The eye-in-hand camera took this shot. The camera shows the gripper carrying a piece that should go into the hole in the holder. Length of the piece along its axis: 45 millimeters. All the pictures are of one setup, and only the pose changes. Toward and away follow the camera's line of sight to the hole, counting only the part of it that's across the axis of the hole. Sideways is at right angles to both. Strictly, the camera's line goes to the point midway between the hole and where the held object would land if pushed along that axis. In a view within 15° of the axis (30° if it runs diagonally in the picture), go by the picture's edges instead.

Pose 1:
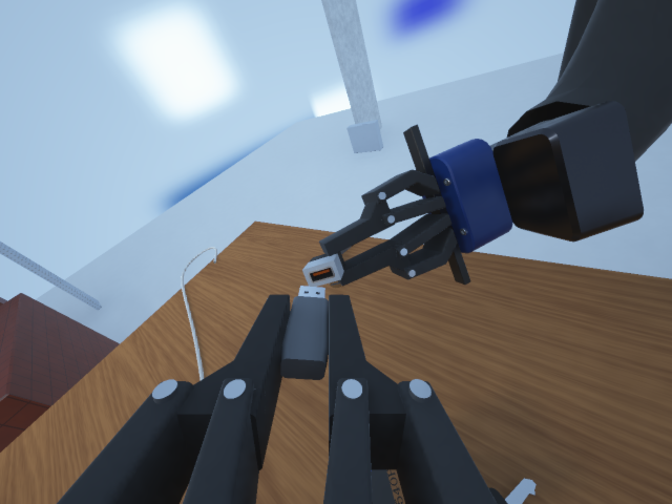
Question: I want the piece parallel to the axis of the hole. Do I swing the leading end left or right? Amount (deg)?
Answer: right, 12°
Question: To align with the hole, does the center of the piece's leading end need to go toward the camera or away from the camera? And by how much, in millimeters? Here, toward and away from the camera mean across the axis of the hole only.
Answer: toward, 1.5 mm
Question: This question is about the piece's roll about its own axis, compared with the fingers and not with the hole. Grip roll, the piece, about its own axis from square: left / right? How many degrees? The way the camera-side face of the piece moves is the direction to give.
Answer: right, 5°
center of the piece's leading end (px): (312, 290)
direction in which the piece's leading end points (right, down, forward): [-0.01, -0.33, 0.94]

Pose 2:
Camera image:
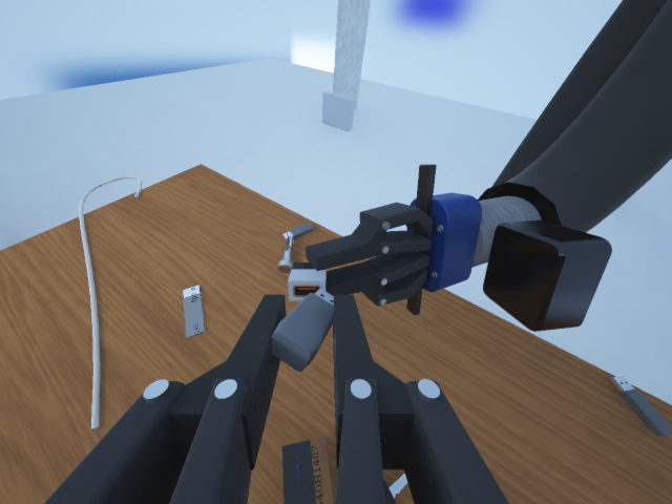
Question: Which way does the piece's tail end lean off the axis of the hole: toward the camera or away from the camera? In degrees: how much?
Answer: toward, 10°
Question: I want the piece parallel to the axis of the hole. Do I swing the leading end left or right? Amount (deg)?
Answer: left, 17°
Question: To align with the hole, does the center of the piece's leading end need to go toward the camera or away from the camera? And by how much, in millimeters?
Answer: away, 1.1 mm
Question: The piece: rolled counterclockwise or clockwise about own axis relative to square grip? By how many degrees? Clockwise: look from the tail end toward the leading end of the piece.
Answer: clockwise, 27°
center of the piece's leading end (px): (328, 297)
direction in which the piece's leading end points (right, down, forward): [0.26, -0.12, 0.96]

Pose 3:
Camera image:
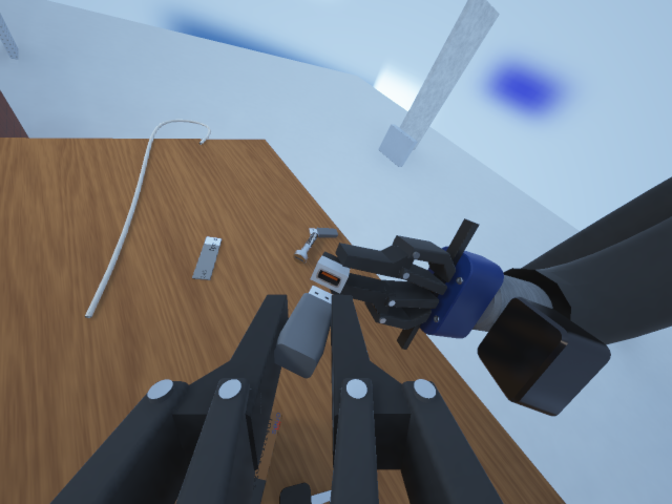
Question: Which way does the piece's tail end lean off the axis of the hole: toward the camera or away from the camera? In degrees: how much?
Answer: 0°
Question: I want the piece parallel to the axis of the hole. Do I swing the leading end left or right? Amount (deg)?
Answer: 0°
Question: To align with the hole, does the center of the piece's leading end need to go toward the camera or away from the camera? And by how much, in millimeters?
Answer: 0.0 mm
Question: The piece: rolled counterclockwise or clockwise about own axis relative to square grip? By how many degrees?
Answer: clockwise, 23°
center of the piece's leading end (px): (322, 294)
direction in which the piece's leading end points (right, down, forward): [0.15, -0.23, 0.96]
